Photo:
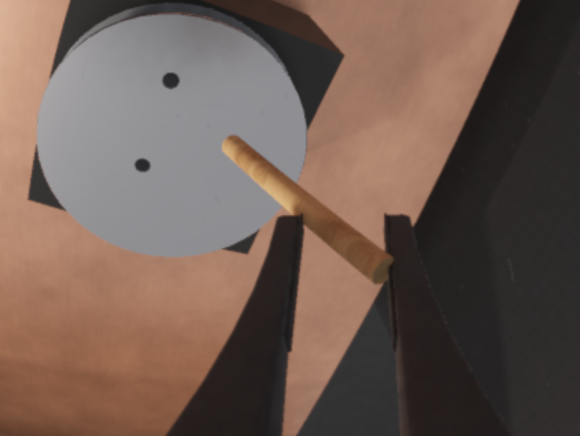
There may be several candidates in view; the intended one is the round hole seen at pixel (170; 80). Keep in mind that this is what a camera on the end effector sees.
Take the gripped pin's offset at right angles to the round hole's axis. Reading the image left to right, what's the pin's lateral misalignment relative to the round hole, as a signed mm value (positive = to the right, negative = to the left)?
+21 mm

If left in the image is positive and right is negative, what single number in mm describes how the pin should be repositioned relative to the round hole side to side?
+21 mm

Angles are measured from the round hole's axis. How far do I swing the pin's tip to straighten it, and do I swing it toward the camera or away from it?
4°, toward the camera

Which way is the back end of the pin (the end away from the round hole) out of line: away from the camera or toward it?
Toward it

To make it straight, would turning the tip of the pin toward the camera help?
Yes

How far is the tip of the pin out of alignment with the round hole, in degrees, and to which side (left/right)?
21 degrees, left

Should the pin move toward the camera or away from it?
toward

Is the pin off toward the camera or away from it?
away
